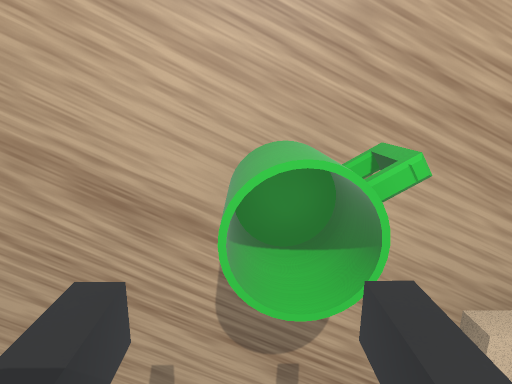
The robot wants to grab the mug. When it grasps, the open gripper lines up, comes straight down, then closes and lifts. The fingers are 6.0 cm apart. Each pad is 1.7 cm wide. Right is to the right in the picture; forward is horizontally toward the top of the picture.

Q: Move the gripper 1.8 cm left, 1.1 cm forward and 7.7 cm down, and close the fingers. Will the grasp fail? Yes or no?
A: No

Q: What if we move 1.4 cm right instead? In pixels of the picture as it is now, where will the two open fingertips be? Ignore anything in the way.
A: (181, 312) and (413, 310)

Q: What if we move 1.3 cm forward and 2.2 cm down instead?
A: (149, 233) and (341, 233)

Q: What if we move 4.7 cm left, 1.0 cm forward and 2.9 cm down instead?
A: (9, 237) and (194, 237)

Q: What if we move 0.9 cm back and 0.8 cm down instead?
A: (140, 326) and (350, 324)

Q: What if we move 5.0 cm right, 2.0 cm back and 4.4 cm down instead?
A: (296, 291) and (444, 290)

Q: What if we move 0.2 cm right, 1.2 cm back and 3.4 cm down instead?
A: (169, 288) and (335, 287)

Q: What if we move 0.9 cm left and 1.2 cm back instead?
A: (99, 355) and (326, 352)
